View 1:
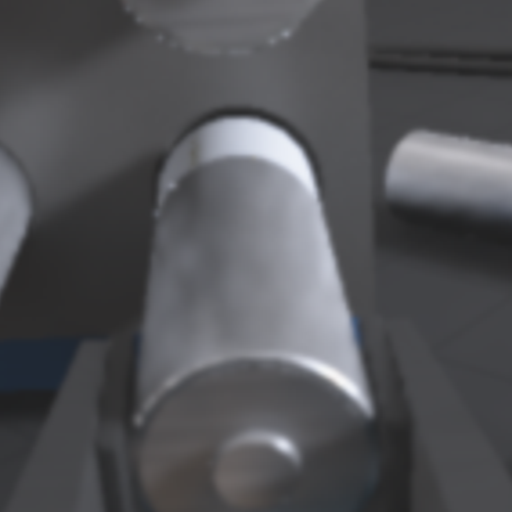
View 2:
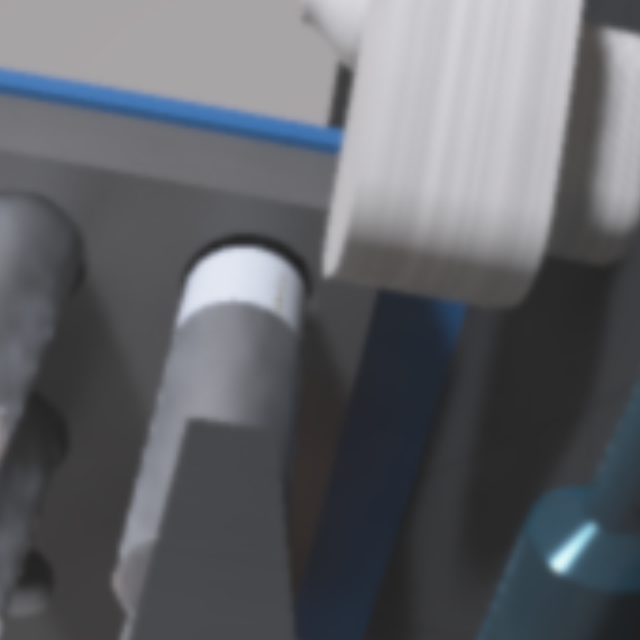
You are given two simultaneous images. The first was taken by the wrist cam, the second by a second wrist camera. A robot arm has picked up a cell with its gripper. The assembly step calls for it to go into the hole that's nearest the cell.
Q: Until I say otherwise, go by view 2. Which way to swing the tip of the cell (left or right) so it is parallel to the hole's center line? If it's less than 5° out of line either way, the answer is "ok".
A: ok
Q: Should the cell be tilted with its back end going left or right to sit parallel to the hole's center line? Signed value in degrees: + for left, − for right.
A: 0
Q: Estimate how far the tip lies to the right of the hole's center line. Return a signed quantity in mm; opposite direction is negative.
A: -0.3
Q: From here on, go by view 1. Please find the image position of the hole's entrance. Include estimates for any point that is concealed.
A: [237, 188]
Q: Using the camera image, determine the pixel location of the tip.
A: [236, 190]
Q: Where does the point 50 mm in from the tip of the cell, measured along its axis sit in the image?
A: [248, 356]
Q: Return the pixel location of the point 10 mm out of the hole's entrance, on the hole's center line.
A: [239, 212]
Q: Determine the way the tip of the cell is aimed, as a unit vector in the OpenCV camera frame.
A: [-0.02, -0.25, 0.97]
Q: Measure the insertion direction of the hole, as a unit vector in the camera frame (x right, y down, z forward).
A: [-0.02, -0.25, 0.97]
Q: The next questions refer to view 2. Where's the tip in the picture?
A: [246, 300]
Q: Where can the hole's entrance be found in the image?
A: [249, 294]
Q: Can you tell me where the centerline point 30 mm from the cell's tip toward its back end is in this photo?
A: [228, 404]
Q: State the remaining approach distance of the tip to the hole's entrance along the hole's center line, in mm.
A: 2.0 mm
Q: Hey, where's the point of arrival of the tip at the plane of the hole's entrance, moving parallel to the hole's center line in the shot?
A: [247, 294]
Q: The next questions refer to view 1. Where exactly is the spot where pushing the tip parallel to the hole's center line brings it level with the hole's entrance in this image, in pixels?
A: [236, 186]
